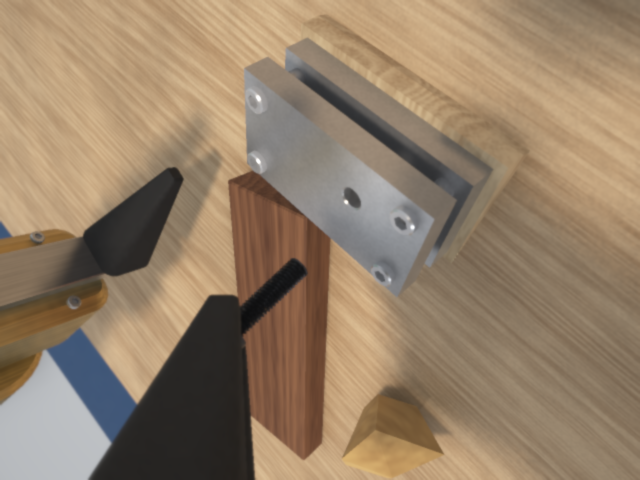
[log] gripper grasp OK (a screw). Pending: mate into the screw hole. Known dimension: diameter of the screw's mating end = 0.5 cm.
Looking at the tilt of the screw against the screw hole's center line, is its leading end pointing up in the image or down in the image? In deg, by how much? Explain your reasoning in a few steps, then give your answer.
Leading end at [299, 266]
10 mm back along its center line: [265, 298]
If it were straight, that would be at [262, 294]
The difference has a component of 5.0 px down in the image
At about 5.02 px/mm, that's 5.0 / 5.02 = 1.0 mm
Its back end leans asin(1.0 / 10) = 6° that way, so its leading end points up in the image
Answer: 6° up
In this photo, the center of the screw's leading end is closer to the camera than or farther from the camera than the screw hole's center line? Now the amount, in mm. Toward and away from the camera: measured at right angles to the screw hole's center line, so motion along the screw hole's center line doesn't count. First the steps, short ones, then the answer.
Leading end at [299, 266], screw hole at [351, 198]
Gap along the axis ≈ 21.2 mm
Pushed straight in, it lands at [368, 214]
Its miss has a component of 4.4 px closer to the camera
Scale that way ≈ 2.39 px/mm
Offset = 4.4 / 2.39 = 1.8 mm
Answer: 1.8 mm closer
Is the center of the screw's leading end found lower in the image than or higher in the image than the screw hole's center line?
Lower
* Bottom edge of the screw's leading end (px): [307, 274]
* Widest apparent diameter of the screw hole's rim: 24 px
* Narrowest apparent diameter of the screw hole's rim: 13 px
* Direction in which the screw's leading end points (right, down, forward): [0.67, -0.62, 0.41]
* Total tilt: 6°
